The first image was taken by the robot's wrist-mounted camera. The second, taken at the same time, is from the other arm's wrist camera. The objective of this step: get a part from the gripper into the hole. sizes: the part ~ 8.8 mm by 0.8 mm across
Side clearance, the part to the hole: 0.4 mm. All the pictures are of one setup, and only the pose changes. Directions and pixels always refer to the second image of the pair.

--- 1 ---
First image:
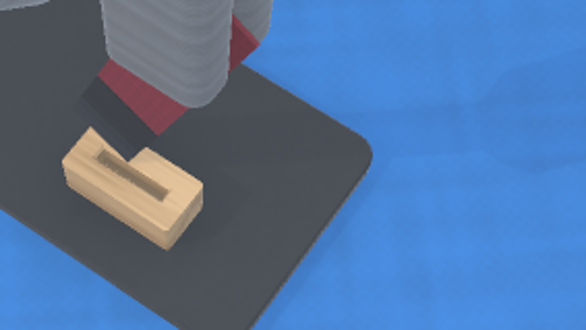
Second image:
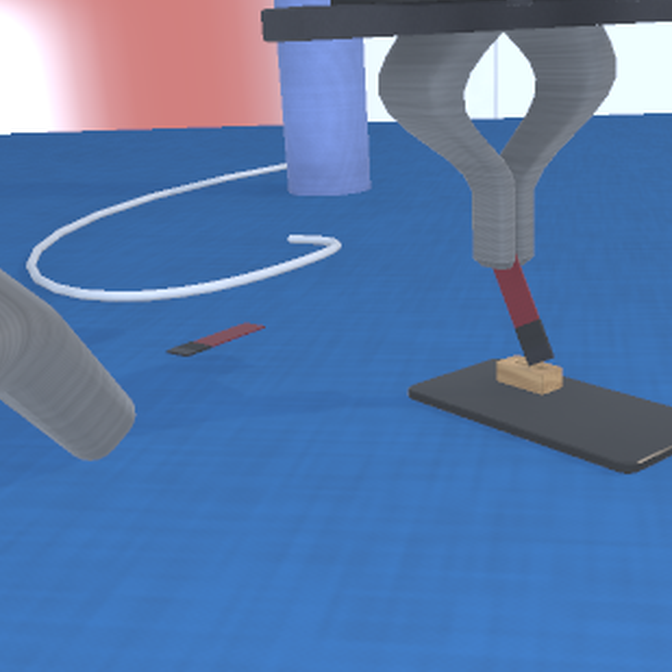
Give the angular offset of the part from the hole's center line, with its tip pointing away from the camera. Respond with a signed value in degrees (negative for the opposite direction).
-16.6

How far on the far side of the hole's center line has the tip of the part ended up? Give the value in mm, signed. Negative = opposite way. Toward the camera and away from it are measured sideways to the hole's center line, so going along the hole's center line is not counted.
-4.3

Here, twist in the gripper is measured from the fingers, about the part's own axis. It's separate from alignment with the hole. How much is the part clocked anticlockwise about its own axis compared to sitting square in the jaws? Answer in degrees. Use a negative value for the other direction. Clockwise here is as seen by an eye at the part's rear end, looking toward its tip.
-0.5

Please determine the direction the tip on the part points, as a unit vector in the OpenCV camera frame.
[0.35, 0.94, 0.04]

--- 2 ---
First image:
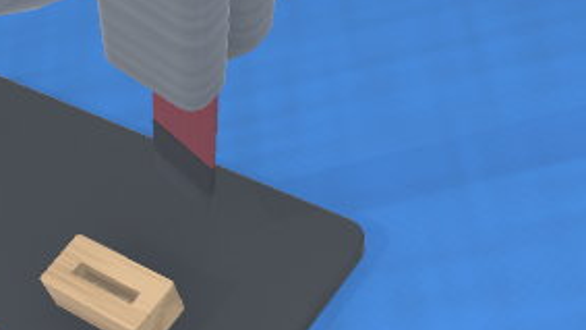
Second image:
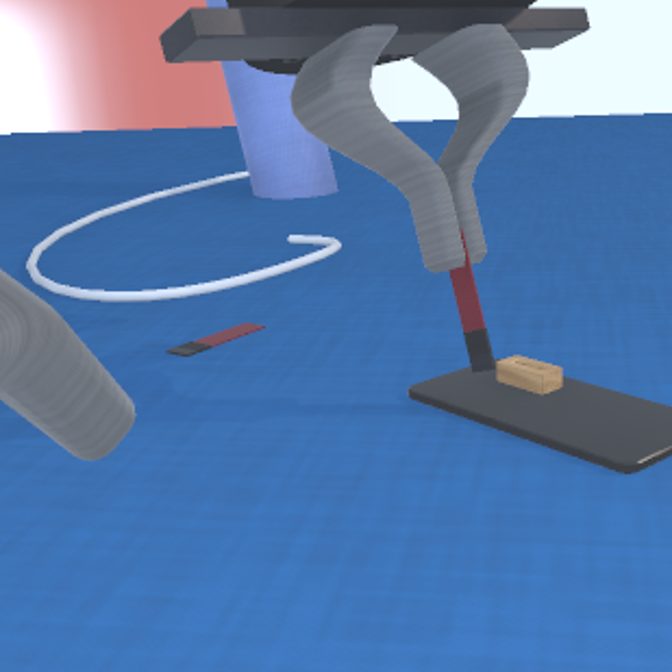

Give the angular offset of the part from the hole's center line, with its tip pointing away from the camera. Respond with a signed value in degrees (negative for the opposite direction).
-14.3

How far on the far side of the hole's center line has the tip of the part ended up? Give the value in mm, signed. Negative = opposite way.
-9.2

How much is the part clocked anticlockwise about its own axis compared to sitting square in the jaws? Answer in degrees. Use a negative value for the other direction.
-8.2

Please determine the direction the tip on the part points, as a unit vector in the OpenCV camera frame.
[0.24, 0.97, 0.10]

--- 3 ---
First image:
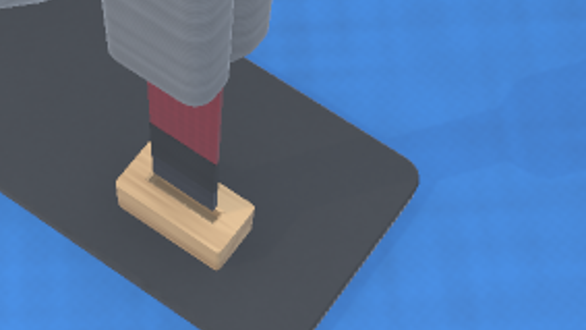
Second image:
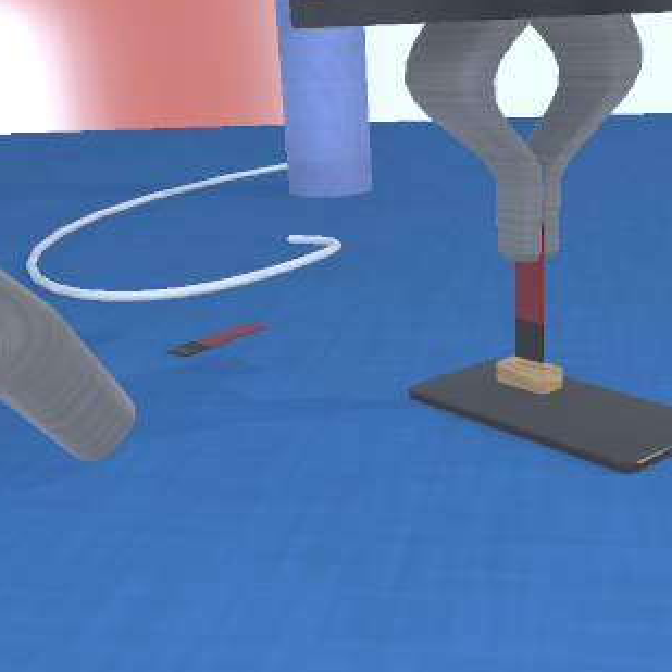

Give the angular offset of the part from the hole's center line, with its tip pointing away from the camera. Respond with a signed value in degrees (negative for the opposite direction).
0.0

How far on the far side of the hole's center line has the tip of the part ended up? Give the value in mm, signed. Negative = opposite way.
0.0

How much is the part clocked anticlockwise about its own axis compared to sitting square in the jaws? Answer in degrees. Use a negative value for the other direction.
0.0

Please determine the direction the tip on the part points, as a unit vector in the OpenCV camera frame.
[0.04, 0.93, 0.37]

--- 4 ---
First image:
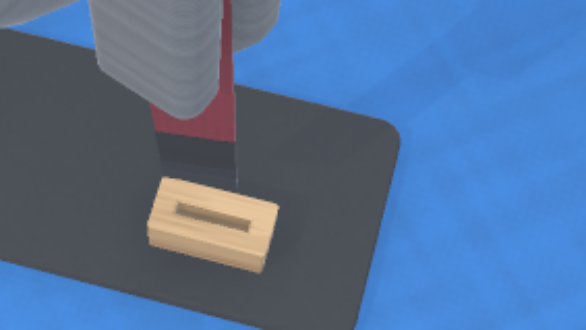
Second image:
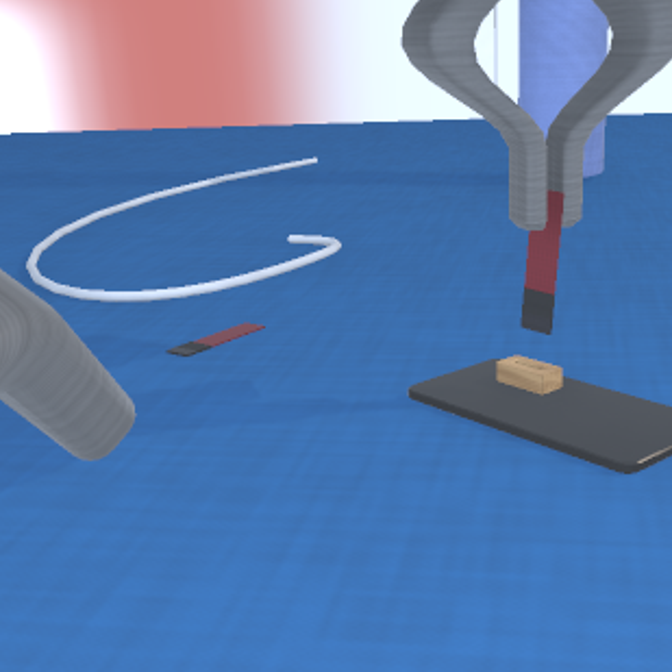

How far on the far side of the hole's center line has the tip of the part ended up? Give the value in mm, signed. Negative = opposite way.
-0.7

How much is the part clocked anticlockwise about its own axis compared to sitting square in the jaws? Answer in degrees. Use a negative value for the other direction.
24.8

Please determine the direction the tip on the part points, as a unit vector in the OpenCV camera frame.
[-0.04, 0.93, 0.37]

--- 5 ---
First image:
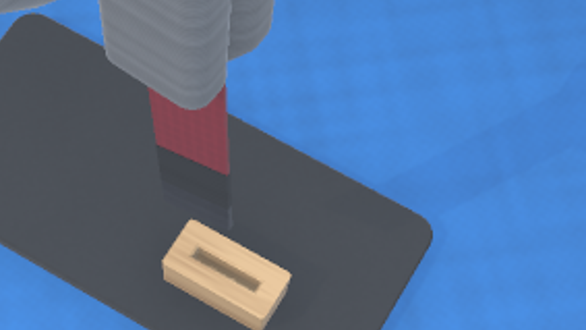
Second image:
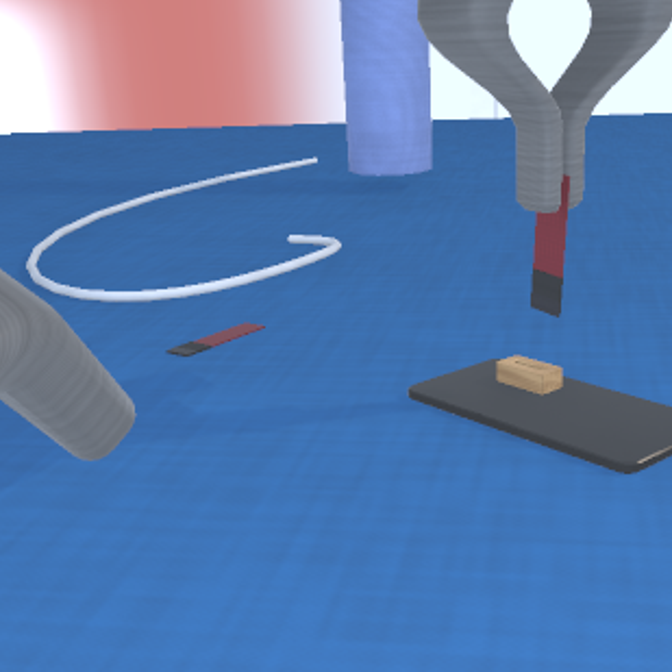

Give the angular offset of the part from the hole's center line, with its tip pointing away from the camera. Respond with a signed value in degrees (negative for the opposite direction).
7.6

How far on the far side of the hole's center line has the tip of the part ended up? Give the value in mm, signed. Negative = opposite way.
-1.3

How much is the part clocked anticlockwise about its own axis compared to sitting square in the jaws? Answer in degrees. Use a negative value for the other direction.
6.0

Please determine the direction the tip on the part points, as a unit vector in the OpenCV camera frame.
[0.01, 0.87, 0.49]
